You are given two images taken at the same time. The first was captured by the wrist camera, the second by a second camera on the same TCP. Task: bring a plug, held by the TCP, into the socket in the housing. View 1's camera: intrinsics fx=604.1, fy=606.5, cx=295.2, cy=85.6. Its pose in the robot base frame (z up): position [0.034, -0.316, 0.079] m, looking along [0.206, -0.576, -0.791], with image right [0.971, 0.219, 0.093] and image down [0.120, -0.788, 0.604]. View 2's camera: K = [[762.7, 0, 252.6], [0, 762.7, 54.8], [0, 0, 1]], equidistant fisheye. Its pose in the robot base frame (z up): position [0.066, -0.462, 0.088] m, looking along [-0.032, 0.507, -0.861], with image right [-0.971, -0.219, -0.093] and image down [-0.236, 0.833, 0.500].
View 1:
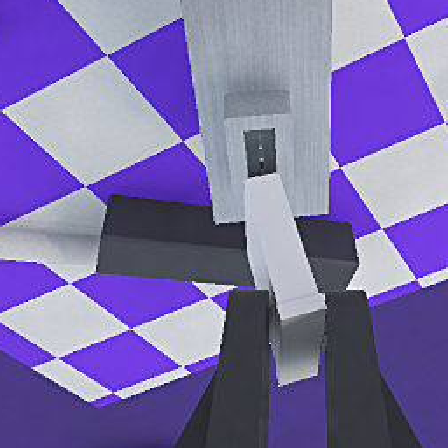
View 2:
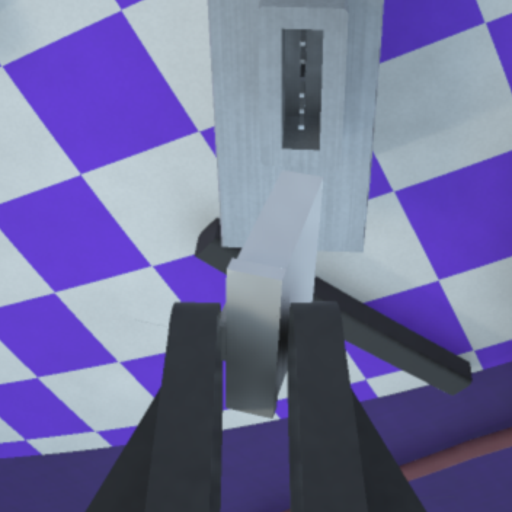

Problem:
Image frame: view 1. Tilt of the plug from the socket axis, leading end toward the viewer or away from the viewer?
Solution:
toward

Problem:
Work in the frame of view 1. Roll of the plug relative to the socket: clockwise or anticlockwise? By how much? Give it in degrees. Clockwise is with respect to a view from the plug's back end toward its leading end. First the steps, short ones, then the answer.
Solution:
Across its leading end, its midline runs from (244, 217) to (277, 210)
Matched to the socket, that would run from (244, 217) to (277, 209)
So it's rolled about 1° clockwise
Final answer: 1 degree clockwise

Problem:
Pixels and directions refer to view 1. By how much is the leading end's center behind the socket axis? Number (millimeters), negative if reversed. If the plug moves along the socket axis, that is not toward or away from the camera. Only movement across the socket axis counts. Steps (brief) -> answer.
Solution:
View 1: leading end at (261, 213), socket at (262, 169)
View 2: leading end at (298, 237), socket at (301, 92)
Let g be the gap along the axis, d the offset away from view 1's camera, and s the offset to the right in view 1
s ≈ -0.7 mm
In view 1 it looks 7.1 mm out along the axis: 0.71 g + 0.71 d = 7.1
In view 2 it looks 19.8 mm out along the axis: 0.54 g - 0.84 d + 0.03 s = 19.8
Solving: g = 20.4 mm, d = -10.4 mm
Final answer: -10.4

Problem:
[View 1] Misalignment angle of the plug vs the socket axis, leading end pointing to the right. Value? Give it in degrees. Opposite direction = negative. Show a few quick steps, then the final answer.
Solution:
Leading end at (261, 213)
20 mm back along its center line: (295, 330)
If it were straight, that would be at (268, 326)
The difference has a component of 27.1 px to the right
At about 7.18 px/mm, that's 27.1 / 7.18 = 3.8 mm
Its back end leans asin(3.8 / 20) = 11° that way, so its leading end points to the left
Final answer: -11

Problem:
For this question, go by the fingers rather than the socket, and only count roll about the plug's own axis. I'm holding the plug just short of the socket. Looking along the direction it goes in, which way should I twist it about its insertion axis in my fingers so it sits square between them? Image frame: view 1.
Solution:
Counterclockwise

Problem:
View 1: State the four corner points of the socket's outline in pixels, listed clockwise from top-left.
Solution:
(243, 130), (274, 128), (279, 204), (250, 207)

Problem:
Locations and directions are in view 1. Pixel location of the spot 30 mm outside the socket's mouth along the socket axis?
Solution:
(271, 302)

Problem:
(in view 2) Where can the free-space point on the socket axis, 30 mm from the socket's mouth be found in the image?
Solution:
(291, 230)

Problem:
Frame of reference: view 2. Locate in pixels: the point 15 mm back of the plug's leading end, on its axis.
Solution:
(269, 307)

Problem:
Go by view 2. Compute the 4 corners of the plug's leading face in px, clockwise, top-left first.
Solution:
(282, 169), (324, 175), (312, 299), (275, 291)

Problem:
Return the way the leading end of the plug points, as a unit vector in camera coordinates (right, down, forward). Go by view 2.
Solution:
[0.28, -0.37, 0.89]

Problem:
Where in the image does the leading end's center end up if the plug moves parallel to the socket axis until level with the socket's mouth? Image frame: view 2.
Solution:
(304, 148)

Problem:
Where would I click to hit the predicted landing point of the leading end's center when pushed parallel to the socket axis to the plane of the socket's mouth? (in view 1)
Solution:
(256, 131)

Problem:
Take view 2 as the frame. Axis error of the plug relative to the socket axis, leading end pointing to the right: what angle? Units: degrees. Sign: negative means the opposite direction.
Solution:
11

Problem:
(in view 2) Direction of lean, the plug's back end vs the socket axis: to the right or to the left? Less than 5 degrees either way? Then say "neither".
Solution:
left
